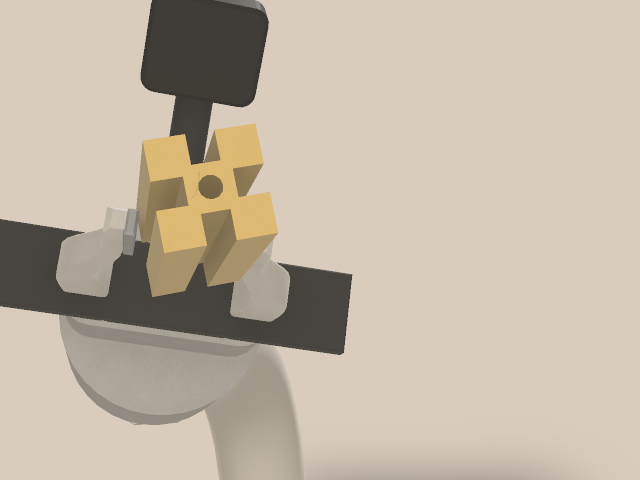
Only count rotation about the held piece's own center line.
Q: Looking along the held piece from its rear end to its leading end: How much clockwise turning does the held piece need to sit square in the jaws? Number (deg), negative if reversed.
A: -19
